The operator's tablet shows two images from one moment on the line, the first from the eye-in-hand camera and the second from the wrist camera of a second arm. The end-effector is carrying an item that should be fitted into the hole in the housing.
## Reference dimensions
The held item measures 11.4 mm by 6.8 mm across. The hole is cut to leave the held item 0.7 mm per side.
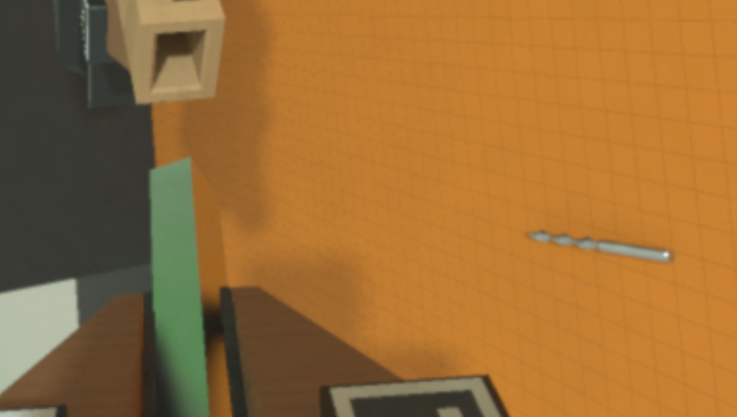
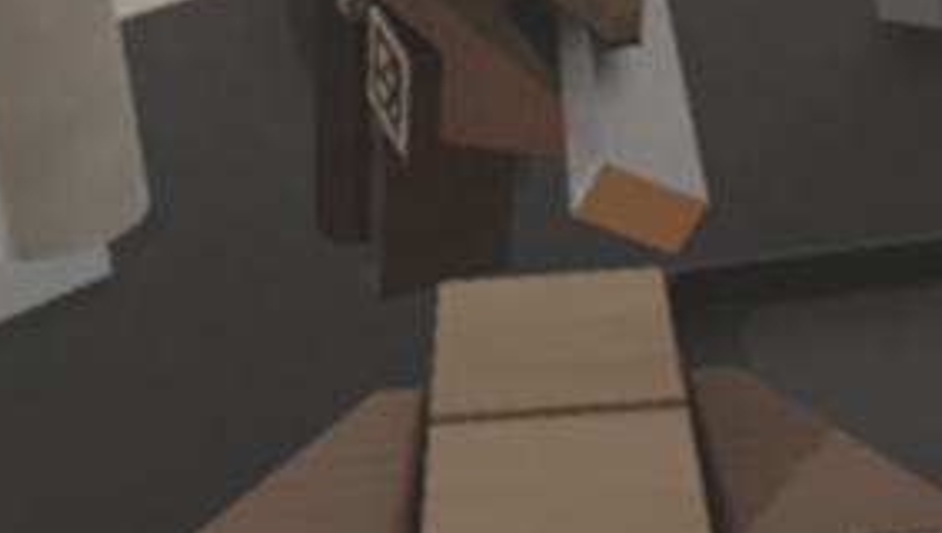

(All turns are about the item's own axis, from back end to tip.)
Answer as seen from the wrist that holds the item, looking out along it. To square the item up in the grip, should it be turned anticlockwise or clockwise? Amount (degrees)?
22 deg clockwise
